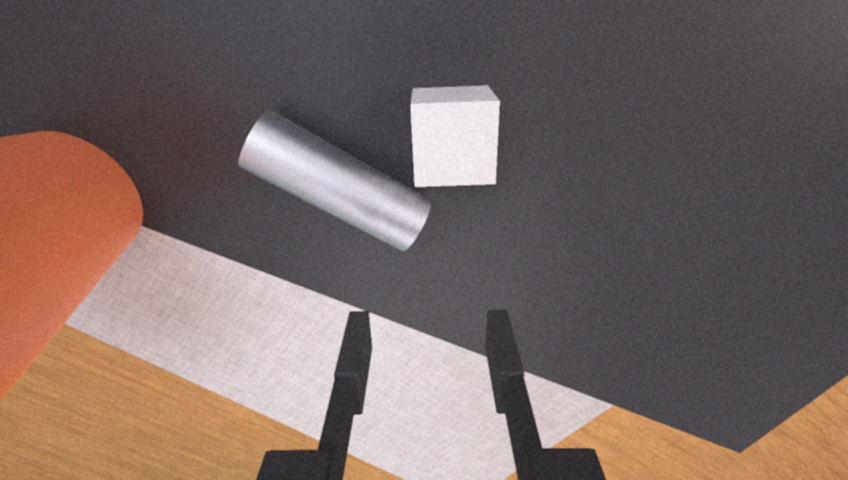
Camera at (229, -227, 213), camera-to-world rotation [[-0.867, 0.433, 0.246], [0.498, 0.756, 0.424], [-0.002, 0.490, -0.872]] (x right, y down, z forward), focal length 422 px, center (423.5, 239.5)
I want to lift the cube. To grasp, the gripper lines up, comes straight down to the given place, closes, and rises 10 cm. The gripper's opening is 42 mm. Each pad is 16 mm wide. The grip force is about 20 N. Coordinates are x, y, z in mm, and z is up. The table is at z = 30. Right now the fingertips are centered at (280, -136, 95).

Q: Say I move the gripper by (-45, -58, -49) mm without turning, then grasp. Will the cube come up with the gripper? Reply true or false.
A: true
